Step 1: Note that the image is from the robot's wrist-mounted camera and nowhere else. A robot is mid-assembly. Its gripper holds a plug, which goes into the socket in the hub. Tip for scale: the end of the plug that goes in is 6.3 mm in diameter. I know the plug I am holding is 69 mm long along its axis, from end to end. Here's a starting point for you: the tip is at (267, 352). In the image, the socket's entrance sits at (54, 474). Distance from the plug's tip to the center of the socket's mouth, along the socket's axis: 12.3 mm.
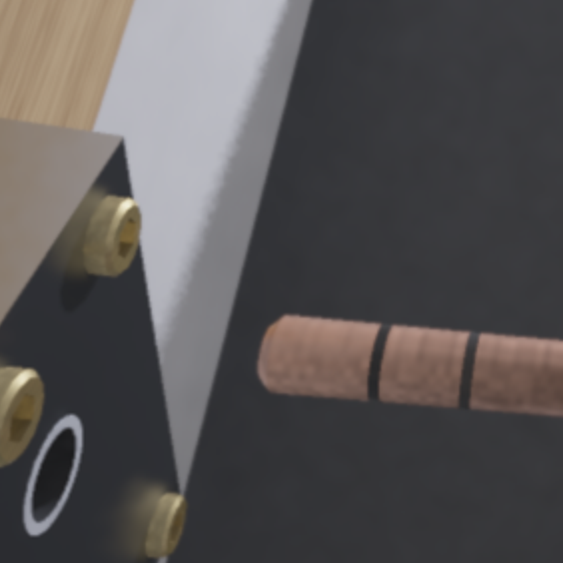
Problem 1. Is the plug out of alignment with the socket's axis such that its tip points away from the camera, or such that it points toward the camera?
Away
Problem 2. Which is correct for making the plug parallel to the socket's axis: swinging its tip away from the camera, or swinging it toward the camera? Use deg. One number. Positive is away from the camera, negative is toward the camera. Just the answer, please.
-4
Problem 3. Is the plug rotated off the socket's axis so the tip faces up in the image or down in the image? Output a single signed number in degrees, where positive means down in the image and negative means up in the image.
1
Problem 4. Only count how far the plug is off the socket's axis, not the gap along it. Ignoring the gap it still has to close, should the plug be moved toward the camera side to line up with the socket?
Yes
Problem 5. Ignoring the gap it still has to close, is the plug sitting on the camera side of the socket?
No
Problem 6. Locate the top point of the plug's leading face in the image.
(273, 326)
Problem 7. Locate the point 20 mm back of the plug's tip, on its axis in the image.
(505, 373)
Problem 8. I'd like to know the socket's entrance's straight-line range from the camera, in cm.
9.3 cm
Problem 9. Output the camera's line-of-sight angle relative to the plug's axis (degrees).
75 degrees
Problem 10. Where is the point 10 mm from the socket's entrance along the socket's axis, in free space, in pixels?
(193, 487)
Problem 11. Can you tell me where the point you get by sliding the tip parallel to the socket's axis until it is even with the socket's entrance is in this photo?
(111, 334)
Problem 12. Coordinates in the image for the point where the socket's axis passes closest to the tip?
(225, 489)
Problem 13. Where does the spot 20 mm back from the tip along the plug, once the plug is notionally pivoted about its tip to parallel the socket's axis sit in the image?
(504, 380)
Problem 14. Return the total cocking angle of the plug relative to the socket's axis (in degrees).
4 degrees
